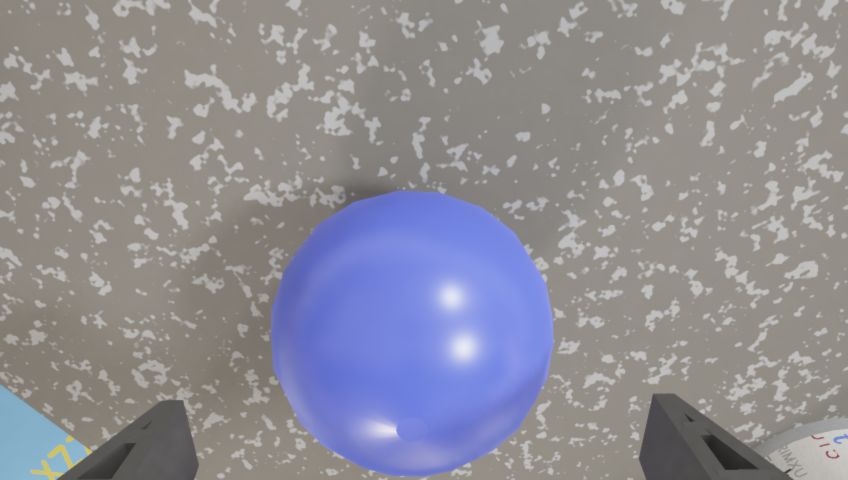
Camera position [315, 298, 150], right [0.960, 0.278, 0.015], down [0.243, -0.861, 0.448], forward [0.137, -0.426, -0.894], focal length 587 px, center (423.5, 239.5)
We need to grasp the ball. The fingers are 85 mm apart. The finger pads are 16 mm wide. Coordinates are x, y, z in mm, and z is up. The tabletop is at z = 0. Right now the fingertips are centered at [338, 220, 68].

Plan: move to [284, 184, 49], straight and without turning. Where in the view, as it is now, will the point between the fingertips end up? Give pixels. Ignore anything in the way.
[150, 437]

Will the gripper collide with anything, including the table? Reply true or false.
true
